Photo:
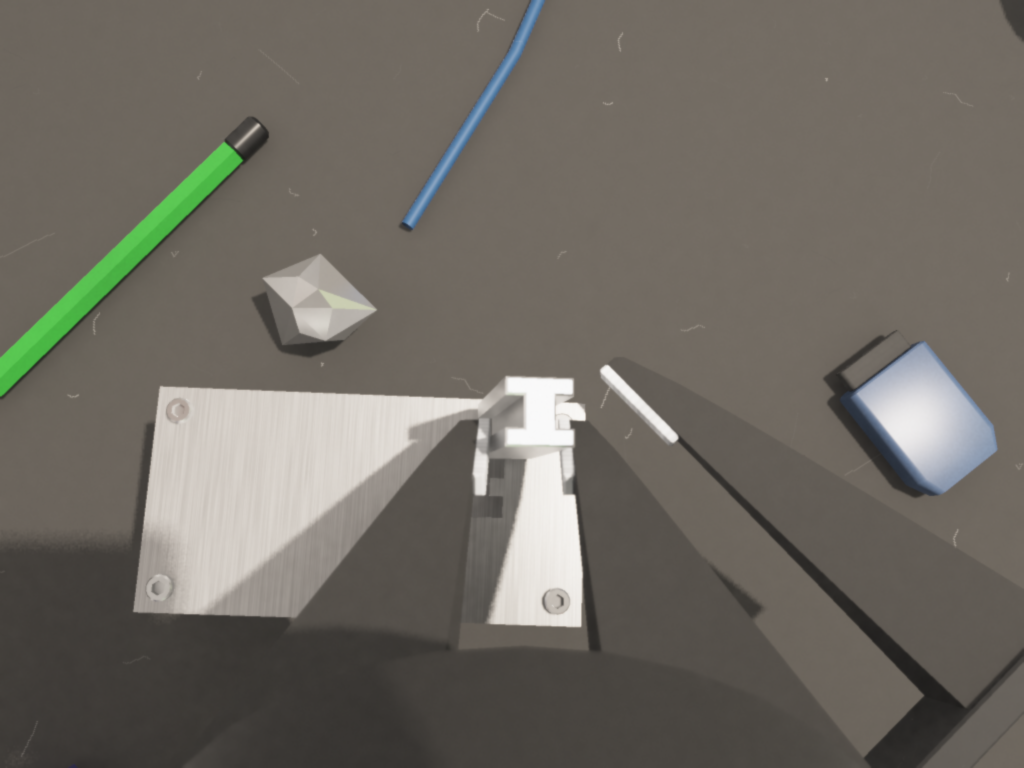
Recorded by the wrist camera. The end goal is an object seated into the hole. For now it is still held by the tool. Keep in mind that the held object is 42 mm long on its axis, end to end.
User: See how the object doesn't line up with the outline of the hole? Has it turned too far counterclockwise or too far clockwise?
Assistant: counterclockwise
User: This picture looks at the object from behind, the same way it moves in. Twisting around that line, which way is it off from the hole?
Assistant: Counterclockwise.
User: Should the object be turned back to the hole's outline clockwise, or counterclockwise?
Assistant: clockwise
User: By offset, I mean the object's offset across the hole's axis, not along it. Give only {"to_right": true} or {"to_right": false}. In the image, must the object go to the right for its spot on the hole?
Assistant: {"to_right": false}
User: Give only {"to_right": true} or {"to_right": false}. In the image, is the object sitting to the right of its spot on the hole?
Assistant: {"to_right": true}
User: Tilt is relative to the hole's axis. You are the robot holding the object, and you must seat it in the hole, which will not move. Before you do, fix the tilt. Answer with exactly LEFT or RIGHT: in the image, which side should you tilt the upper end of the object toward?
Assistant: LEFT
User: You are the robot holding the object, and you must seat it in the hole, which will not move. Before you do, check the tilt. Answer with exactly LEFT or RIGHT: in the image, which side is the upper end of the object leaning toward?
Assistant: RIGHT
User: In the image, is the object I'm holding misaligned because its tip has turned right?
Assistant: No
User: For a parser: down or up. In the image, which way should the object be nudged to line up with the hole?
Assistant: down
